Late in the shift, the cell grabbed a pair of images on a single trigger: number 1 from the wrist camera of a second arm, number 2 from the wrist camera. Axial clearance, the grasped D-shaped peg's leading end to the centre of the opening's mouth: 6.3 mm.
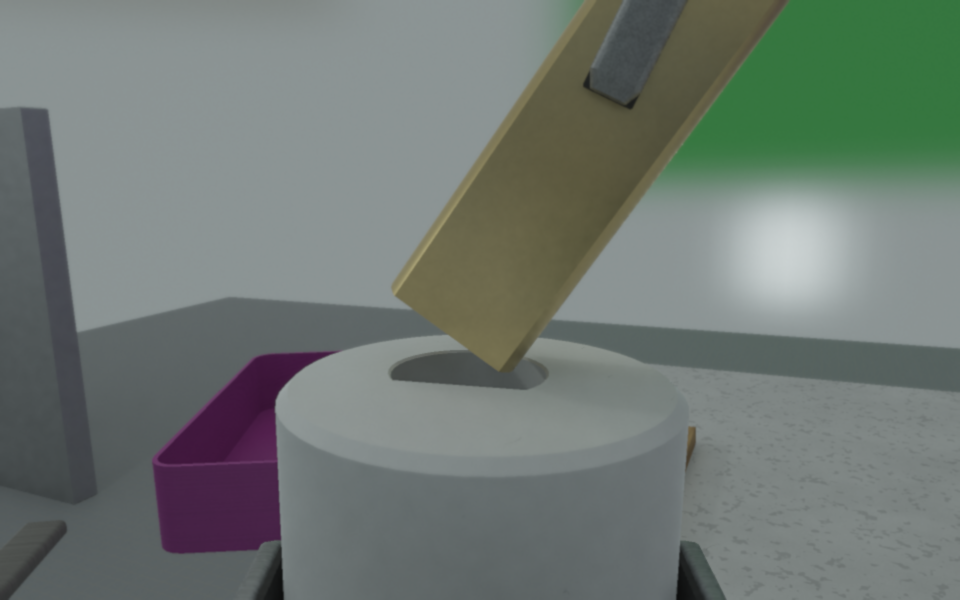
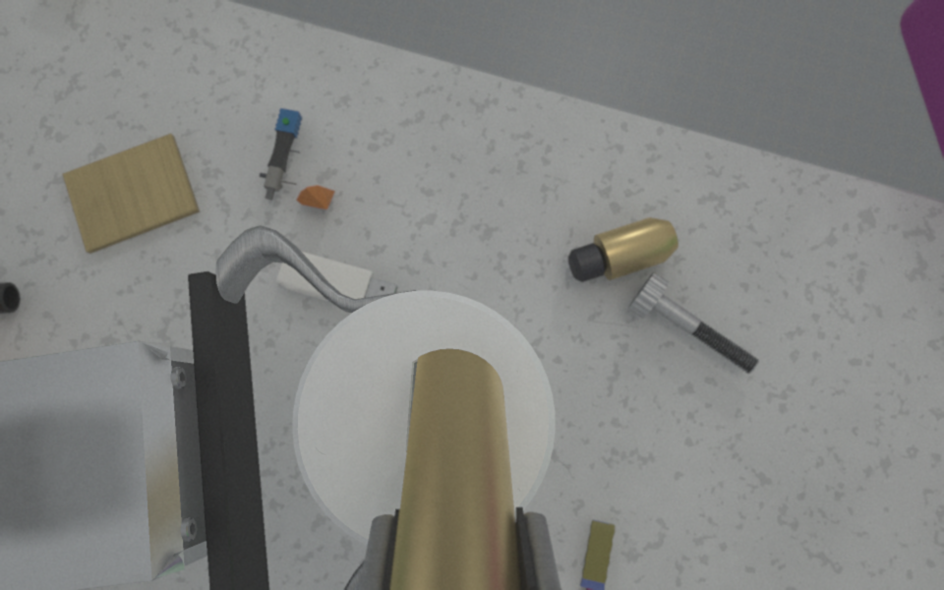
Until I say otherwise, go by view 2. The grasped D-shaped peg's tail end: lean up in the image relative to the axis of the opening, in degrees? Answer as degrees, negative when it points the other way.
-34

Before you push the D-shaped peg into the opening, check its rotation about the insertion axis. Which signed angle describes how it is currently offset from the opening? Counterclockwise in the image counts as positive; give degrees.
+3°

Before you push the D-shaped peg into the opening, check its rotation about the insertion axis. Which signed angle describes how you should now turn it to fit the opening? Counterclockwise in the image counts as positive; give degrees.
-3°

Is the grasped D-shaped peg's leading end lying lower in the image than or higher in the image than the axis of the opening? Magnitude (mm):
3 mm higher

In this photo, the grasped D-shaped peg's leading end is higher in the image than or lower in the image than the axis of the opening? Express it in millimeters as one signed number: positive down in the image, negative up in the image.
-3

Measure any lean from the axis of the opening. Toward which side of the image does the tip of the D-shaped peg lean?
Left

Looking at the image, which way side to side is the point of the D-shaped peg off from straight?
Left

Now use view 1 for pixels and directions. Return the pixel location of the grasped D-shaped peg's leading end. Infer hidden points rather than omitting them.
(454, 325)

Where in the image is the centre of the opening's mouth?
(468, 370)

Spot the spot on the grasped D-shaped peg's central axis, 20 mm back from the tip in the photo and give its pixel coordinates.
(533, 214)

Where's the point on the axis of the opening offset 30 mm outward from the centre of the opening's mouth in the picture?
(470, 161)

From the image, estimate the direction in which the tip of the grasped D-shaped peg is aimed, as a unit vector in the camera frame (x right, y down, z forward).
[-0.57, 0.79, 0.21]

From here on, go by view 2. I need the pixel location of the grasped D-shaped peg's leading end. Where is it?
(449, 395)

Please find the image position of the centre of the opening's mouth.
(441, 408)

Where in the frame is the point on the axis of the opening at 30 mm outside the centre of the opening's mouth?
(430, 409)

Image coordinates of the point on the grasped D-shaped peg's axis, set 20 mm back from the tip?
(447, 458)

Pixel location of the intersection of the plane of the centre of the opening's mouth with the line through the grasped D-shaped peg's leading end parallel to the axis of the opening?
(451, 396)

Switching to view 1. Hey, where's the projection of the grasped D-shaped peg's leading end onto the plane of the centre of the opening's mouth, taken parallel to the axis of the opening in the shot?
(453, 366)
